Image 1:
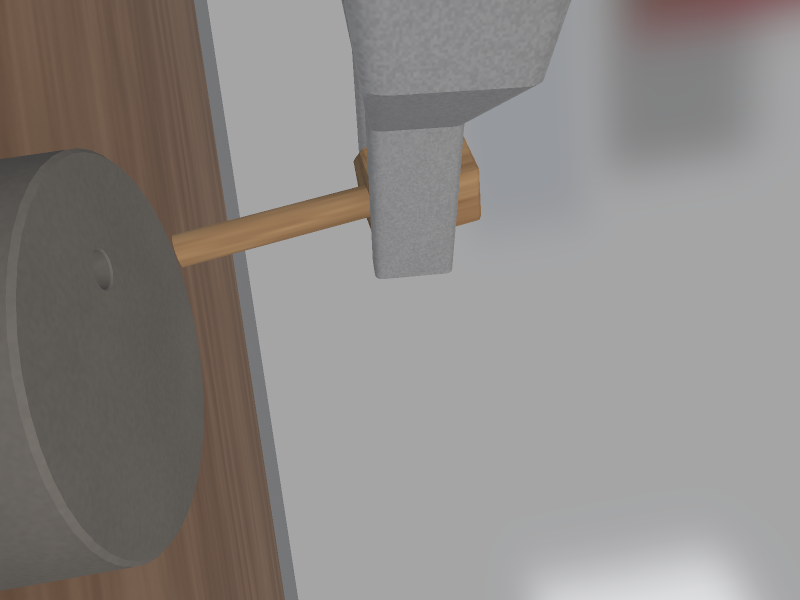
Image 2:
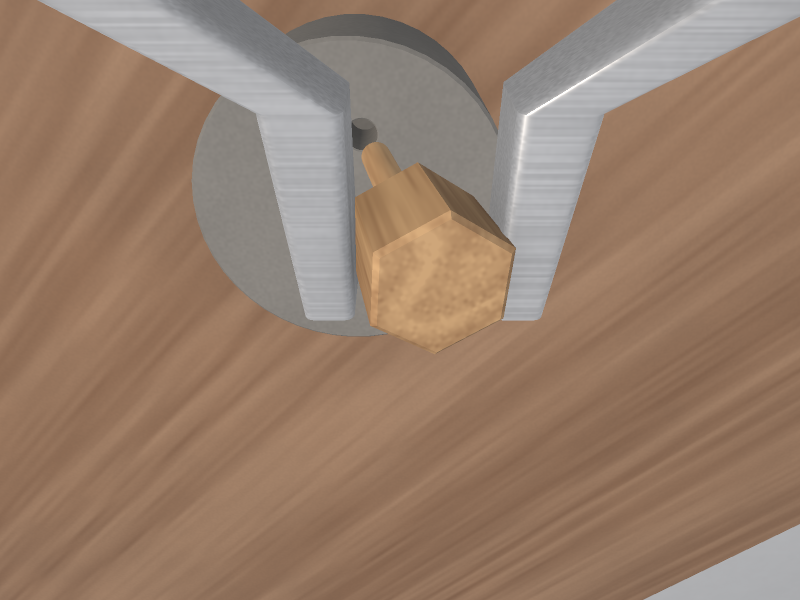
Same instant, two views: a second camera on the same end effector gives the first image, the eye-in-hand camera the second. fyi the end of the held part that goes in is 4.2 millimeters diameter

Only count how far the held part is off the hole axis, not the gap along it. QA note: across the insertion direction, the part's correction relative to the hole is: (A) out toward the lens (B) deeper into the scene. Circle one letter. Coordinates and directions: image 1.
A
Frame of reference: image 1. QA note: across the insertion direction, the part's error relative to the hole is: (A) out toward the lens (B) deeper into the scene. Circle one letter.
B
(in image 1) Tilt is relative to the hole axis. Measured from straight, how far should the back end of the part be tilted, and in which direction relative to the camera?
8°, toward the camera
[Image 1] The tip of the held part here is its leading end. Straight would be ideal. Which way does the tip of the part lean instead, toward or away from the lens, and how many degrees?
Toward the lens, 8°
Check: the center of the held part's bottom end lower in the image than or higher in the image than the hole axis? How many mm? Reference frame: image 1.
0.8 mm higher
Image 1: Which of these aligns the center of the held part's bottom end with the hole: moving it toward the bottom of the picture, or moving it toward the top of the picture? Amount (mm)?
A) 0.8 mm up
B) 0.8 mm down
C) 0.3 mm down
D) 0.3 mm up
B
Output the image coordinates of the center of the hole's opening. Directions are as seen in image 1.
[102, 269]
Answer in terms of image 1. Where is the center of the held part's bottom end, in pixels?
[177, 251]
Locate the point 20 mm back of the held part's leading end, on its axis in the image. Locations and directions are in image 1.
[332, 210]
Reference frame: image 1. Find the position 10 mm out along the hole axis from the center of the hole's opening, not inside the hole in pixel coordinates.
[186, 256]
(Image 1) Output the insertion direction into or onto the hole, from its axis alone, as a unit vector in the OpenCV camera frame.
[-0.99, 0.16, -0.05]
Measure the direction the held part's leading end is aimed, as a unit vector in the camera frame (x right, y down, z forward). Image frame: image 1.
[-0.95, 0.28, -0.16]
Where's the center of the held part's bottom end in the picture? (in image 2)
[376, 156]
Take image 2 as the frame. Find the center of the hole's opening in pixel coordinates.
[361, 135]
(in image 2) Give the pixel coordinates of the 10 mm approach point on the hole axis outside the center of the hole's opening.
[359, 156]
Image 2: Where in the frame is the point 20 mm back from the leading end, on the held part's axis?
[403, 210]
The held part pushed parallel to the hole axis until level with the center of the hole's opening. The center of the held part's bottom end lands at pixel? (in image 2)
[377, 138]
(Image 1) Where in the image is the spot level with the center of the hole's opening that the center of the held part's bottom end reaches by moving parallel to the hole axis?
[109, 261]
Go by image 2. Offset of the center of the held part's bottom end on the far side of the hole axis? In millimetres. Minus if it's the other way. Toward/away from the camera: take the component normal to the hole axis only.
0.3
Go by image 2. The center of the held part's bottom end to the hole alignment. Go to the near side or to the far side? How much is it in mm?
0.3 mm to the near side
